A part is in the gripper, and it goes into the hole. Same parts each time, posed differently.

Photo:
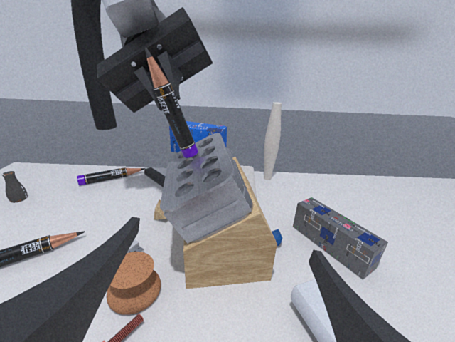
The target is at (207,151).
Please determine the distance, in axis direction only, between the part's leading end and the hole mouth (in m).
0.0030

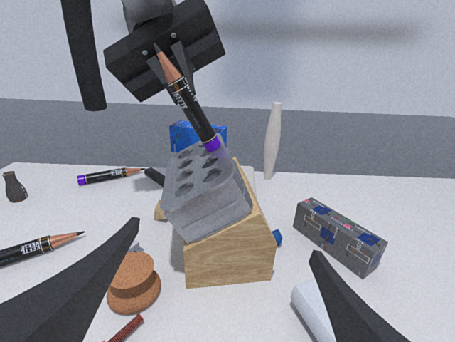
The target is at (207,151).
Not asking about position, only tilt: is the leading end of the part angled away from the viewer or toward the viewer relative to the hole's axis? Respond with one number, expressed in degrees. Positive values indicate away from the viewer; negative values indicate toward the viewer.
0
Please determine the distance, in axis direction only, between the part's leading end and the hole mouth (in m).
0.0004

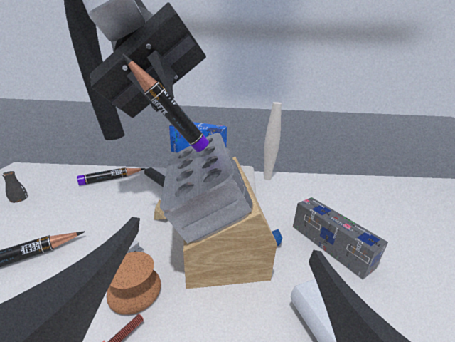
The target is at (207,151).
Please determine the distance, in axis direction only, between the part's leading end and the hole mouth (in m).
0.0068

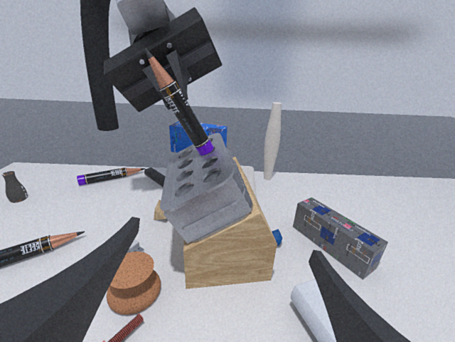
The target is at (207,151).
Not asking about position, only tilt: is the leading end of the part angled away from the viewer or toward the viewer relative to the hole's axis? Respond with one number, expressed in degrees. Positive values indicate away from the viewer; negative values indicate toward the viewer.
0
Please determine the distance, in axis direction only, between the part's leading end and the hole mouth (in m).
0.0003

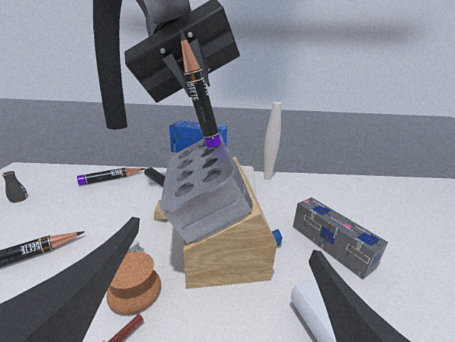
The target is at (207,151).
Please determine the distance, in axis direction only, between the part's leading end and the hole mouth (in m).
0.0020

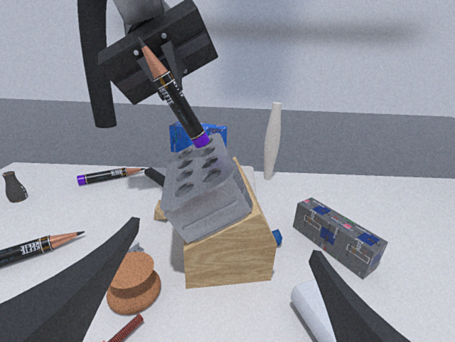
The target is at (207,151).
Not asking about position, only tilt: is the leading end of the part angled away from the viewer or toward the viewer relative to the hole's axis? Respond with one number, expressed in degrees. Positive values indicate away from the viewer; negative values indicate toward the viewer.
0
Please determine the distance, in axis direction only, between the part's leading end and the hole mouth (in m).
0.0102

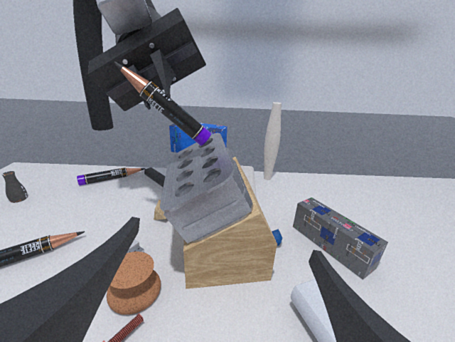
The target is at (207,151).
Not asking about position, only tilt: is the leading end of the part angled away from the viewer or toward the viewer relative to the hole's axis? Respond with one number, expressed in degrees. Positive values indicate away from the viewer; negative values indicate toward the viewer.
-9
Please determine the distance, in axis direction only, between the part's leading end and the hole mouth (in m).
0.0124
